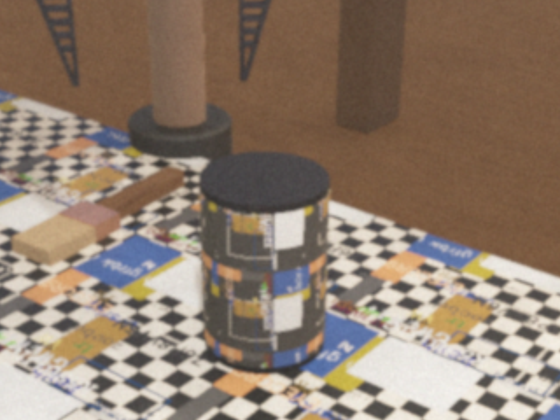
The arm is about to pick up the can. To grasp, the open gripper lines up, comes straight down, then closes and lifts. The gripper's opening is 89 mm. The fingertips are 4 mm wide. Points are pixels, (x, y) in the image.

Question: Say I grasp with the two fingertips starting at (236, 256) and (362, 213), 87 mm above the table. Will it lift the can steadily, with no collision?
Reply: No.
